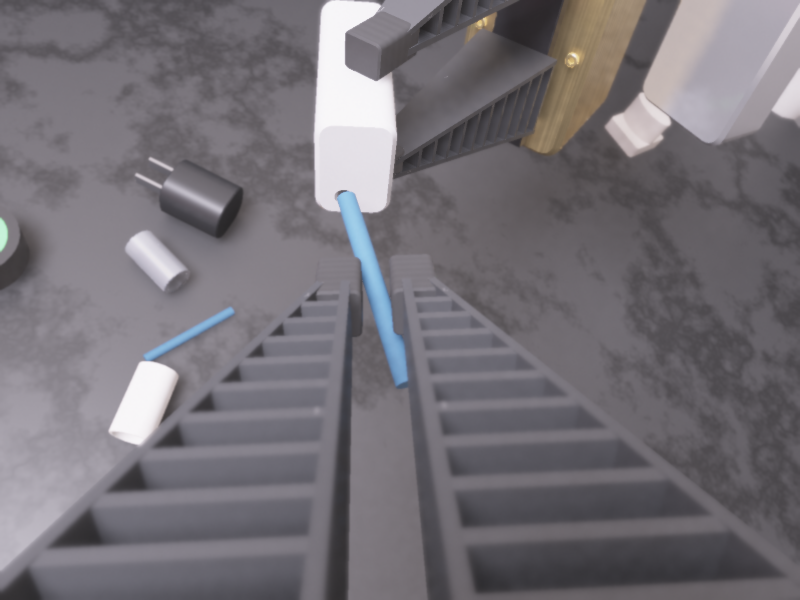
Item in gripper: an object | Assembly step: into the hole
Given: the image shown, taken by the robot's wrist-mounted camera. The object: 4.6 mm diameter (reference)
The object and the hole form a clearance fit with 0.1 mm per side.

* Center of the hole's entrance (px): (343, 197)
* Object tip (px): (346, 197)
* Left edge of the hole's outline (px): (334, 196)
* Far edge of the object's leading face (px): (345, 203)
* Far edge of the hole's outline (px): (343, 204)
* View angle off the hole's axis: 42°
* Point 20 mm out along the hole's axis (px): (343, 256)
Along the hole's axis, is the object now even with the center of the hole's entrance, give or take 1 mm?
No
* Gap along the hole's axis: 0.0065 m
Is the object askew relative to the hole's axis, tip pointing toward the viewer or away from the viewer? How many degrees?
Toward, 11°
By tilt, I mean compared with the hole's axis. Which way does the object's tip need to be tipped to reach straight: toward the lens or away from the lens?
Away from the lens, by 11°.
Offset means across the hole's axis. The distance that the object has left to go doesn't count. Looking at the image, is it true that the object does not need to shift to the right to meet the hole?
Yes
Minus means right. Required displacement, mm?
0.6 mm
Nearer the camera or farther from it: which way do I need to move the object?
Farther from it.
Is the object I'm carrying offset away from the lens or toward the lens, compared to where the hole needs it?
It's offset toward the lens.
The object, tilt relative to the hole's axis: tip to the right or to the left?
Left
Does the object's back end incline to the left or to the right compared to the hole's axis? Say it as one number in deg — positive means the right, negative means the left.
15
